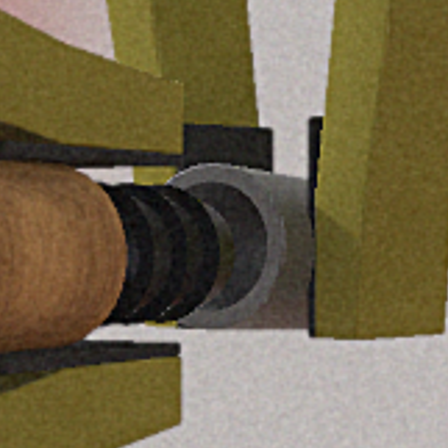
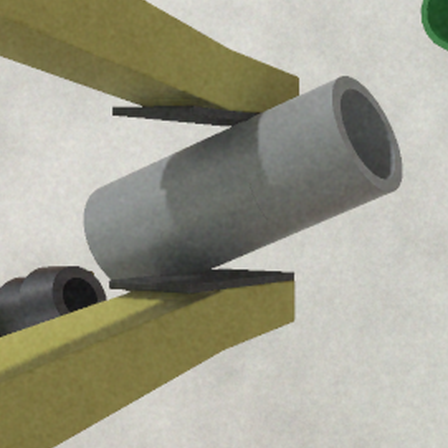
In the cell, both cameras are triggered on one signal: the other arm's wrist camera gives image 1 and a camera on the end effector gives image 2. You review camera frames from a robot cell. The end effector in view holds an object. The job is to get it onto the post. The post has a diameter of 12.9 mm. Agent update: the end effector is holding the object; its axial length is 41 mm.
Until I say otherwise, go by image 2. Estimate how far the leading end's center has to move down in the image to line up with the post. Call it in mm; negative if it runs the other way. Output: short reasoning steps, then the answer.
Leading end at (127, 240), post at (80, 298)
Gap along the axis ≈ 11.4 mm
Pushed straight on, it lands at (68, 265)
Its miss has a component of 35.3 px up in the image
Scale that way ≈ 6.8 px/mm
Offset = 35.3 / 6.8 = 5.2 mm
Answer: 5.2

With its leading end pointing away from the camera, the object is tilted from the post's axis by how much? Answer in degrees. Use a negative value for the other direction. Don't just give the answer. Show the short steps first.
Leading end at (127, 240)
30 mm back along its center line: (301, 163)
If it were straight, that would be at (297, 170)
The difference has a component of 6.9 px farther from the camera
At about 3.81 px/mm, that's 6.9 / 3.81 = 1.8 mm
Its back end leans asin(1.8 / 30) = 3° that way, so its leading end points closer to the camera
Answer: -3

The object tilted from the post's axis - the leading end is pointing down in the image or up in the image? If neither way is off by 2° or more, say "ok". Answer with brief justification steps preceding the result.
Leading end at (127, 240)
30 mm back along its center line: (301, 163)
If it were straight, that would be at (297, 170)
The difference has a component of 5.4 px up in the image
At about 7.32 px/mm, that's 5.4 / 7.32 = 0.7 mm
Its back end leans asin(0.7 / 30) = 1° that way, so its leading end points down in the image
Answer: ok
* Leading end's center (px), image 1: (209, 246)
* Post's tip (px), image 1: (188, 253)
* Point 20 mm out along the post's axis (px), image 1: (298, 251)
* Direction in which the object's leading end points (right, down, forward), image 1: [-0.28, -0.05, -0.96]
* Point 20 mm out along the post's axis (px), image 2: (187, 255)
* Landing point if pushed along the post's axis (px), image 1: (141, 246)
